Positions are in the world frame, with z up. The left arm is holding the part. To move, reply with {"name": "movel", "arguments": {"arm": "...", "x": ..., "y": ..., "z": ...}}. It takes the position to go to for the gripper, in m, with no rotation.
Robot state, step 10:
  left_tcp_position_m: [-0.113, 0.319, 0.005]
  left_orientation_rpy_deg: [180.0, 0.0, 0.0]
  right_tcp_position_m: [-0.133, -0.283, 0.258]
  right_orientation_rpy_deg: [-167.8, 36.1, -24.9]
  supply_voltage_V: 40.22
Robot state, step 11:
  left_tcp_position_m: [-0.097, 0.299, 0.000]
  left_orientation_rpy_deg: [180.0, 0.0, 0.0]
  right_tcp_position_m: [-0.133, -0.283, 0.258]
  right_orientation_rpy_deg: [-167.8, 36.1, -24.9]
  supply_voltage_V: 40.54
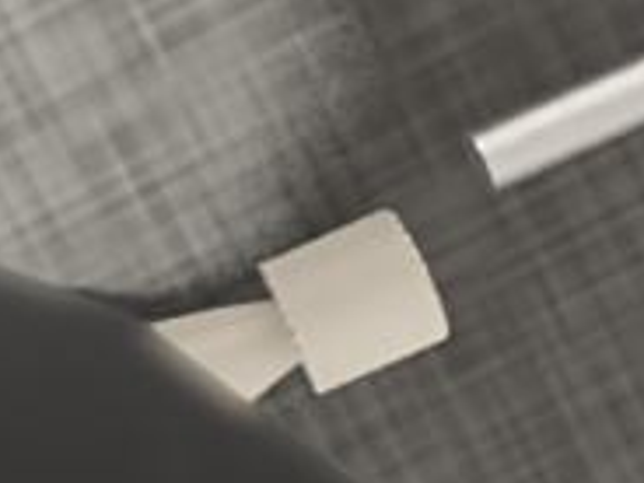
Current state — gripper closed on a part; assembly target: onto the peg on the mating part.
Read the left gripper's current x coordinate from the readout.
-0.097 m
